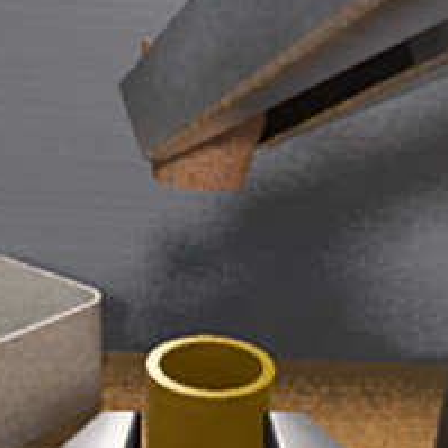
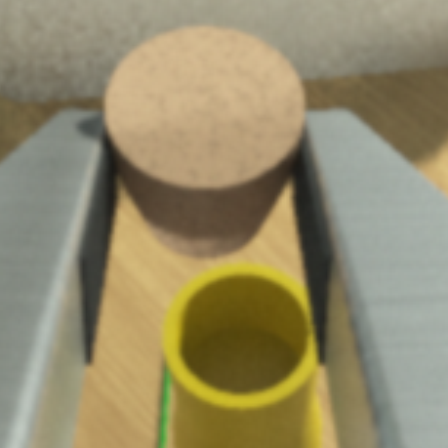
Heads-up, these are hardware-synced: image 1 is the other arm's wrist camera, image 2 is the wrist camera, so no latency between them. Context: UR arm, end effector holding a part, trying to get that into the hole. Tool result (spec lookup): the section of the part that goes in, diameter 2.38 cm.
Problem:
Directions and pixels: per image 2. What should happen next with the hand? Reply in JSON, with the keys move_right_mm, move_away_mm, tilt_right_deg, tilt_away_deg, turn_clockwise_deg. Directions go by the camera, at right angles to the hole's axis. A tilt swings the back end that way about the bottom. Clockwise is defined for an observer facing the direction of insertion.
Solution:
{"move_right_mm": 4.5, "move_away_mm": -2.4, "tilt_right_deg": -3, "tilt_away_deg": 0, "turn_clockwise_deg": 0}
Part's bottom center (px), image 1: [198, 180]
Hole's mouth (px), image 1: [210, 364]
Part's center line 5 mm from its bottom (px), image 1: [200, 154]
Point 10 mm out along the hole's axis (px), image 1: [213, 325]
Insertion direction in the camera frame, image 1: [-0.05, 0.90, 0.43]
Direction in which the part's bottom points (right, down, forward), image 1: [-0.08, 0.91, 0.40]
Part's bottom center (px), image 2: [204, 204]
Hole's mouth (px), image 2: [242, 332]
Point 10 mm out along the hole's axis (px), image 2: [241, 310]
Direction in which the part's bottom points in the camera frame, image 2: [0.00, 0.67, 0.74]
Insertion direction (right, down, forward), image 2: [0.05, 0.67, 0.74]
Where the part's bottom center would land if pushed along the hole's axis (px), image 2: [217, 322]
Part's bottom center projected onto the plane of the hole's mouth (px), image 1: [190, 368]
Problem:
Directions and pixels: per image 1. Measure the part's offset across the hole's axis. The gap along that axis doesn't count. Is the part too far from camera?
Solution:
No
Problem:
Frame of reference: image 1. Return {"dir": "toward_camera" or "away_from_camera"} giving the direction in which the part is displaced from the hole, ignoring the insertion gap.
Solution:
{"dir": "toward_camera"}
